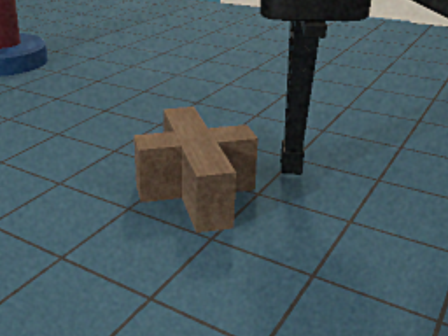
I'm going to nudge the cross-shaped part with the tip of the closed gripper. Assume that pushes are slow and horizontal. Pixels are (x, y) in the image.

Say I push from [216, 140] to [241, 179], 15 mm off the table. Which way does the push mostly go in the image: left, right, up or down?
down

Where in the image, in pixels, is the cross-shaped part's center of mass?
[195, 162]

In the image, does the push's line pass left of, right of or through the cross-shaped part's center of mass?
Right of it

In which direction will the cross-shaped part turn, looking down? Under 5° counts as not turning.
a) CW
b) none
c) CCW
a
